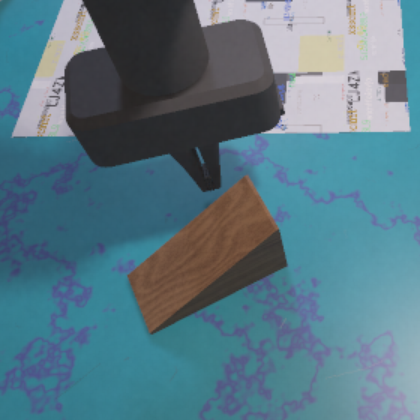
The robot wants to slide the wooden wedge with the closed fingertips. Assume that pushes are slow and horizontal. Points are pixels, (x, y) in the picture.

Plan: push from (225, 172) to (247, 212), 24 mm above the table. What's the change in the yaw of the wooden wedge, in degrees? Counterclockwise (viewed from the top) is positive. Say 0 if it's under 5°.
-17
